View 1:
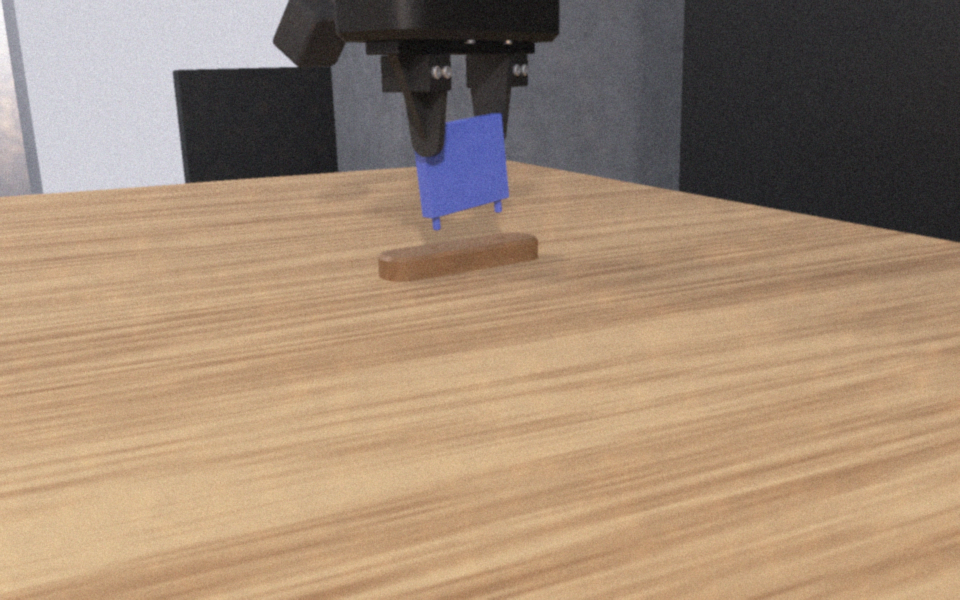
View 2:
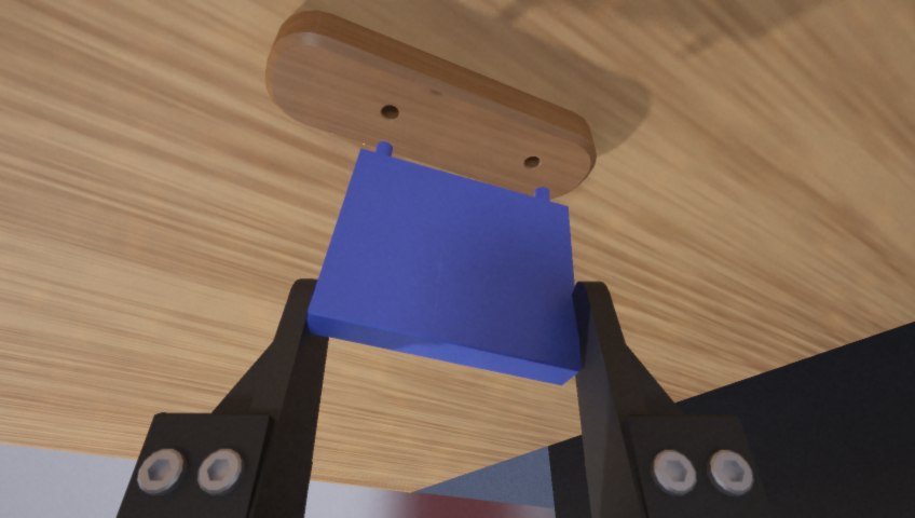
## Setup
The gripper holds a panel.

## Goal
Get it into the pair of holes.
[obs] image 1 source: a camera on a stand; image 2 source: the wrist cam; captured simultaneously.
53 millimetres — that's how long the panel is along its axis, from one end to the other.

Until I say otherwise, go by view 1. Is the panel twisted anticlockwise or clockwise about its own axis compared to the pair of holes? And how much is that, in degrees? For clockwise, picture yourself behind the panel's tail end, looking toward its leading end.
7° anticlockwise

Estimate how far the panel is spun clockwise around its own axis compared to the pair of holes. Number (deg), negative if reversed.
-7

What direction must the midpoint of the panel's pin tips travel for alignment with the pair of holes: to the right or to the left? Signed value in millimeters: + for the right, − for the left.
0

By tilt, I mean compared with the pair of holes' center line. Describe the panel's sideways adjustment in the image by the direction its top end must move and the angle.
Right, 4°

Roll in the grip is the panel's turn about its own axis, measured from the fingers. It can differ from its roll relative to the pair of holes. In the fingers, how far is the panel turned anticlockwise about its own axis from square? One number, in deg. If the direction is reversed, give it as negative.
-16

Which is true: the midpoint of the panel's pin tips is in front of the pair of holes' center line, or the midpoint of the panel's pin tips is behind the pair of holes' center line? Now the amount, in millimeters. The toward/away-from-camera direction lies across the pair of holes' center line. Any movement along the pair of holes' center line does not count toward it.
0 mm

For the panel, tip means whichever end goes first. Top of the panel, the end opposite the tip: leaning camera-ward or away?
Camera-ward

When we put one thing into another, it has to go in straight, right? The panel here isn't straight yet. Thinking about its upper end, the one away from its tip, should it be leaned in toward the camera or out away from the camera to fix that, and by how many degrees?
Out away from the camera, 3 degrees.

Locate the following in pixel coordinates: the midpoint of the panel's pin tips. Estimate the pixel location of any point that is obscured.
(468, 220)

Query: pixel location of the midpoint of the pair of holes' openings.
(469, 242)

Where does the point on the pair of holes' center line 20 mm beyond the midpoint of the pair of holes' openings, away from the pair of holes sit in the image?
(468, 205)

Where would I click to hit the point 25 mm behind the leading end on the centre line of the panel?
(463, 174)

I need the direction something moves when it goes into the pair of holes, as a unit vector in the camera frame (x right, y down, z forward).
[0.03, 0.97, 0.25]

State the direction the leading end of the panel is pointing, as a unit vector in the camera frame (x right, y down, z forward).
[0.10, 0.95, 0.30]

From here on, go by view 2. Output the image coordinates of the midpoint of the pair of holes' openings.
(465, 139)

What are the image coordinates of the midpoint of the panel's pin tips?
(466, 169)

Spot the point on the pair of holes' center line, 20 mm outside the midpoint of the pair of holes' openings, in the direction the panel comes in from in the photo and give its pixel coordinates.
(466, 192)

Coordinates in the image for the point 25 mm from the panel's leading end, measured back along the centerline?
(457, 242)

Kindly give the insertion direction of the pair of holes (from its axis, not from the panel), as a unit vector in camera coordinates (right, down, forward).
[0.00, -0.80, 0.60]

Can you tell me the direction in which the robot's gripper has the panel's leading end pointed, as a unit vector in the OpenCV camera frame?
[0.08, -0.78, 0.62]

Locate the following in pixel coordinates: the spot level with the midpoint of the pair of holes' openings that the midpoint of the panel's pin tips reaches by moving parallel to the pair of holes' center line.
(465, 139)

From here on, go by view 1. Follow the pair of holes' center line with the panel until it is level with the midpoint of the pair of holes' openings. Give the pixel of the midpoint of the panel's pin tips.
(469, 242)

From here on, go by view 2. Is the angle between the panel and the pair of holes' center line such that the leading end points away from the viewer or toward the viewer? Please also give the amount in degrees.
2° away

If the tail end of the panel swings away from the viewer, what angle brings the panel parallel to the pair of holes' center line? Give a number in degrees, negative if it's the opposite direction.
2
